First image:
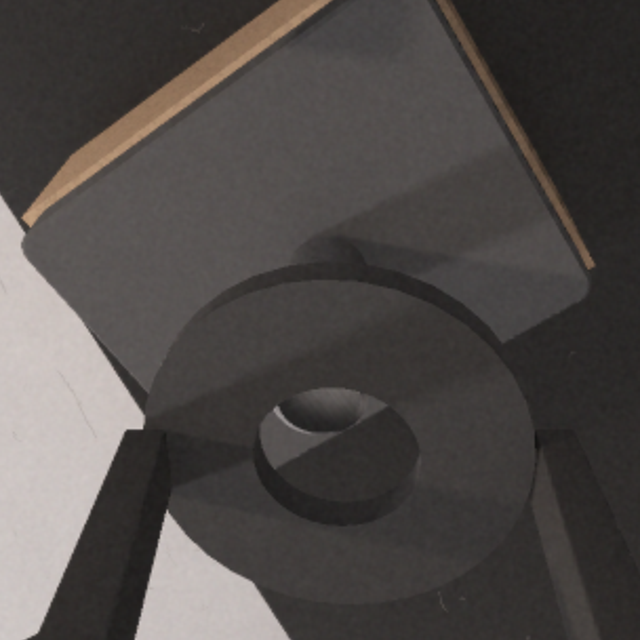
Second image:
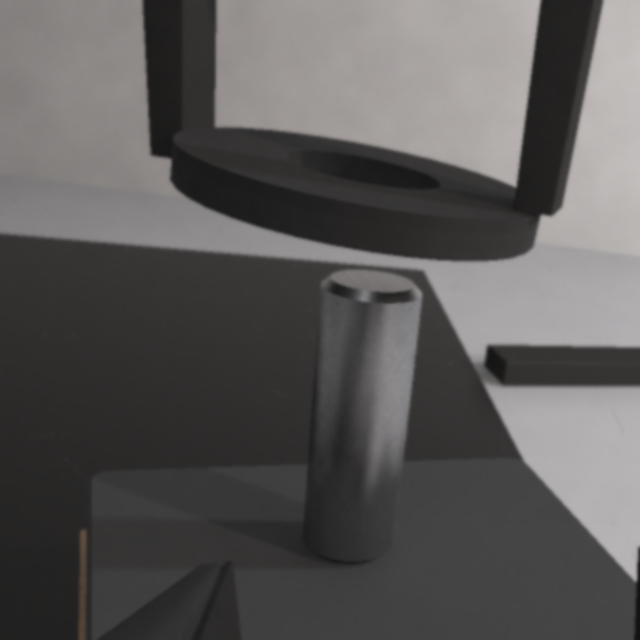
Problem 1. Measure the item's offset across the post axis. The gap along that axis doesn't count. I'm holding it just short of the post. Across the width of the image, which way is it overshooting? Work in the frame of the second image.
To the left.
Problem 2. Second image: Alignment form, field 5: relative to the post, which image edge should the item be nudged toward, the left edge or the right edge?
Right edge
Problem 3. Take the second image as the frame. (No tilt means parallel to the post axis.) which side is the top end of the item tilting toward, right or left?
right
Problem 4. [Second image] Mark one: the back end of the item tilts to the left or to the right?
right
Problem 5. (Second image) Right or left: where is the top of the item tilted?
right
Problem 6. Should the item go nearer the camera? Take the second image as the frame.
Yes
